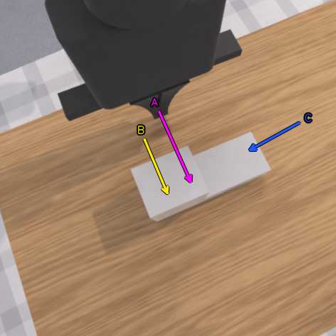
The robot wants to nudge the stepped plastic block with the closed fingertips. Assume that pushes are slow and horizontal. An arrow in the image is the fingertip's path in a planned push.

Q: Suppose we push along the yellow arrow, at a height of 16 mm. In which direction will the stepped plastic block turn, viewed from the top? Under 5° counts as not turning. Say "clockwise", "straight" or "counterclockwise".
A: counterclockwise
